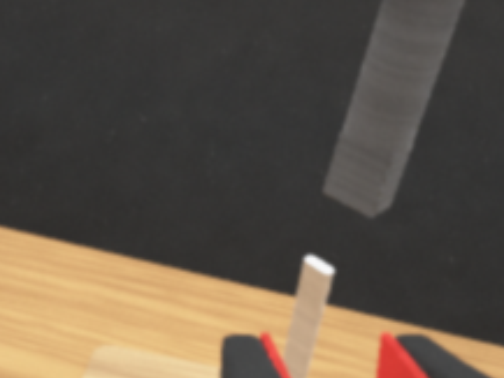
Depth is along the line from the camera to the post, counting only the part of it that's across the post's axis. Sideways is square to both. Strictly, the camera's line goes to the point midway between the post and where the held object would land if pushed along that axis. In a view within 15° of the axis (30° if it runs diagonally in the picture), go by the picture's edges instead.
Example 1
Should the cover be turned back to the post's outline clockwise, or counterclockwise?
clockwise

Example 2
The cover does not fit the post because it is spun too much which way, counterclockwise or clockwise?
counterclockwise

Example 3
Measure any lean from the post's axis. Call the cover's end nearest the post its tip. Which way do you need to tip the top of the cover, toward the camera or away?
away

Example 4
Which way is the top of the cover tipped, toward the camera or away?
toward

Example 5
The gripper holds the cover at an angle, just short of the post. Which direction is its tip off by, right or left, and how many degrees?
Left, 4 degrees

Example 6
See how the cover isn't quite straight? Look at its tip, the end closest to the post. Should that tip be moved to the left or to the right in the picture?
Right

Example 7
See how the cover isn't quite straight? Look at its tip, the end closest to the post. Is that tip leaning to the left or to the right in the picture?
Left

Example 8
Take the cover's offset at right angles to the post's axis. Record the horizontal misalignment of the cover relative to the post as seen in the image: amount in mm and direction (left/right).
4.2 mm right
